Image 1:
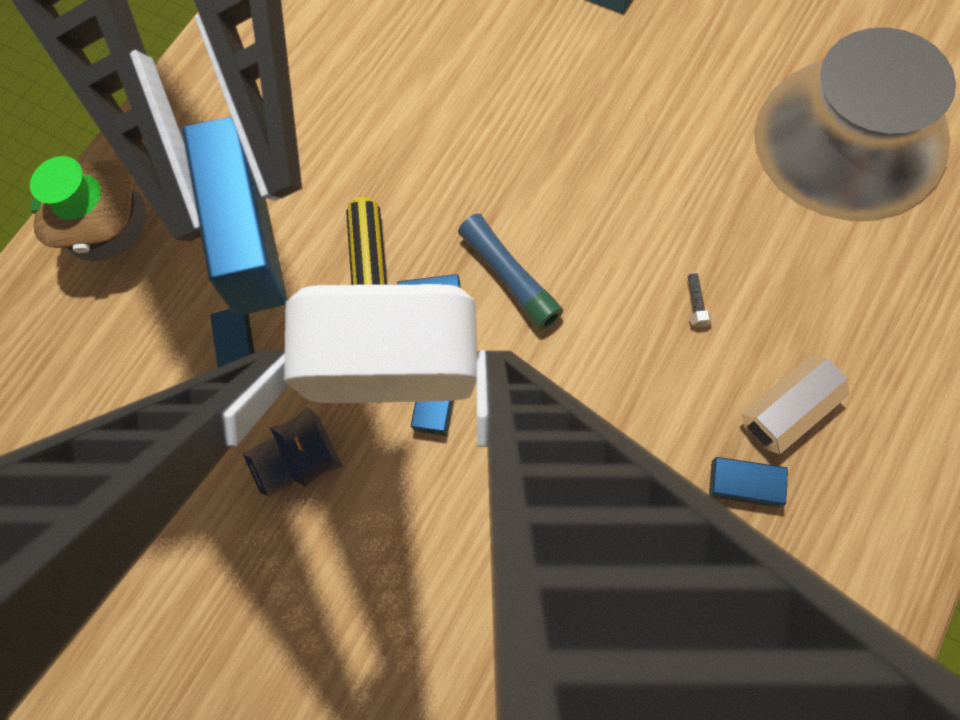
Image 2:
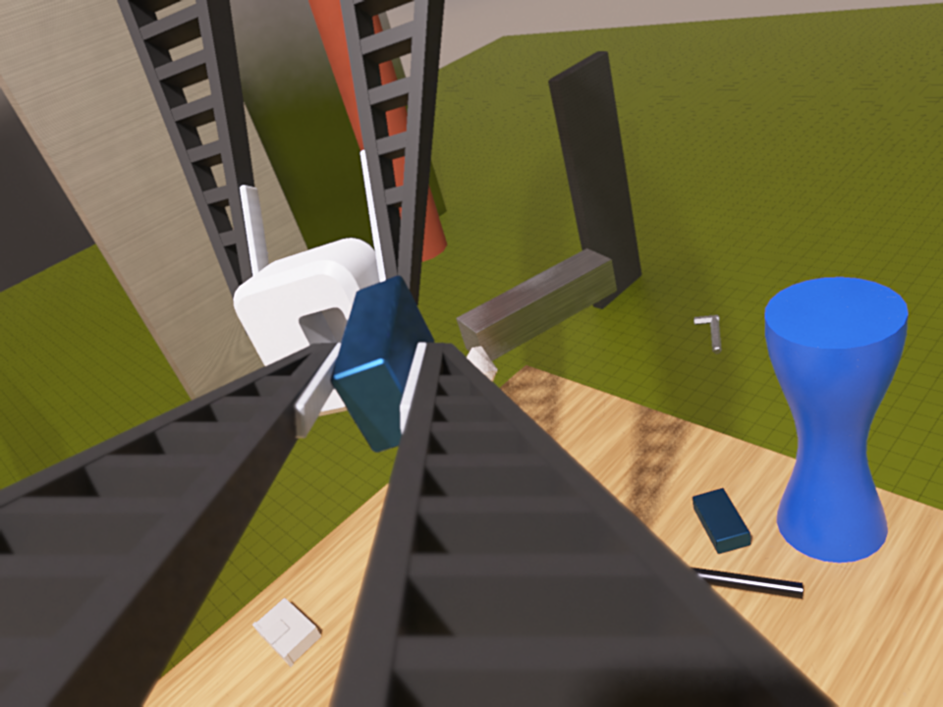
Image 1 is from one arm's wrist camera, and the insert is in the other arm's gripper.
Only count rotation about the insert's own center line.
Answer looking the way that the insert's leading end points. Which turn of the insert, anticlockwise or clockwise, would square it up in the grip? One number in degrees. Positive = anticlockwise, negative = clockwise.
-22.1
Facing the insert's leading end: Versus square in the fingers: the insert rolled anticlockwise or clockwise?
Clockwise
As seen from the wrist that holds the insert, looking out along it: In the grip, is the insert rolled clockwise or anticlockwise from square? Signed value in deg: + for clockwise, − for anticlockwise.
-22.1
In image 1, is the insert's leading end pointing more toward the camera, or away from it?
Toward
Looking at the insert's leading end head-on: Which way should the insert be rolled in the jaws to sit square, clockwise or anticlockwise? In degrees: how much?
Anticlockwise, 22.1 degrees
